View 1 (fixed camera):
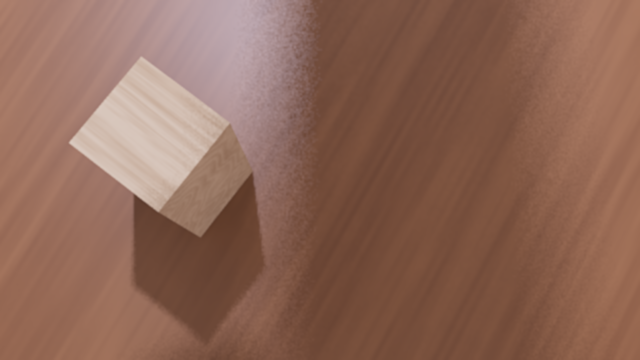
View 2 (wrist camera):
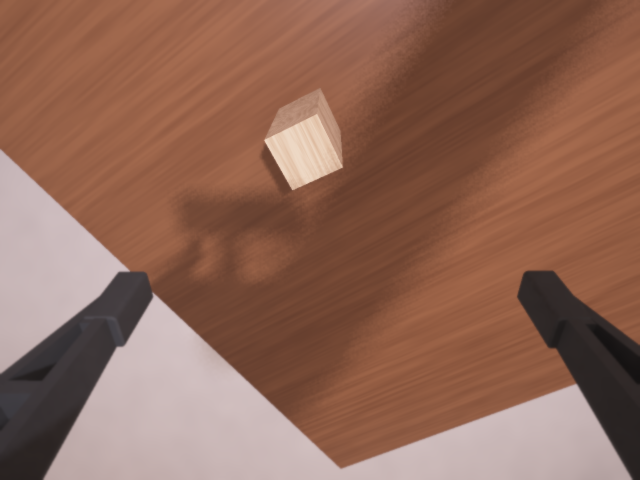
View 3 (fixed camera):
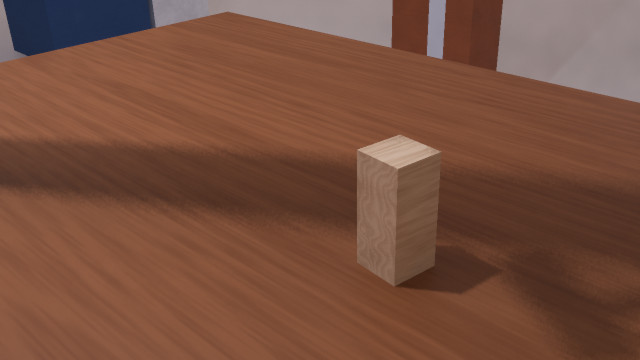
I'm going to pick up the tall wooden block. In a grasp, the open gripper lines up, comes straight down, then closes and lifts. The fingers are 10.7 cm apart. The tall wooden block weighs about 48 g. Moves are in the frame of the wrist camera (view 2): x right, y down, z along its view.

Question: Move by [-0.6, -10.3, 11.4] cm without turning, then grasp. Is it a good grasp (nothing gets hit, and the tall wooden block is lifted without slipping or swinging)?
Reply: No

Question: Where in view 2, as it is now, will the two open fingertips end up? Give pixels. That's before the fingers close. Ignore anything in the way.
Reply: [222, 82] and [411, 79]
